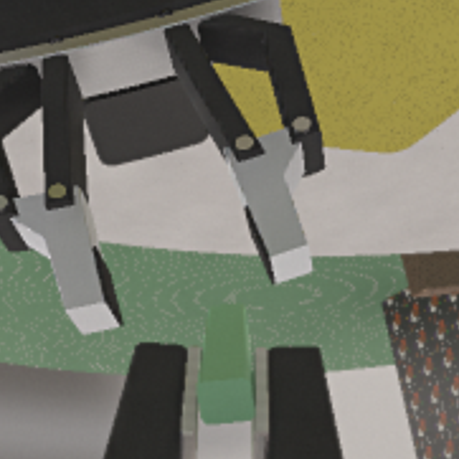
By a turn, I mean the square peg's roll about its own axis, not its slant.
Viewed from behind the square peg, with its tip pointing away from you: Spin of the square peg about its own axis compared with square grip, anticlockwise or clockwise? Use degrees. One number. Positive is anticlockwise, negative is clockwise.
8.9

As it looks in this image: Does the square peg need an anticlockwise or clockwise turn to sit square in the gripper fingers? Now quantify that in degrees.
8.9° clockwise

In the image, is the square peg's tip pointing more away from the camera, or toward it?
away
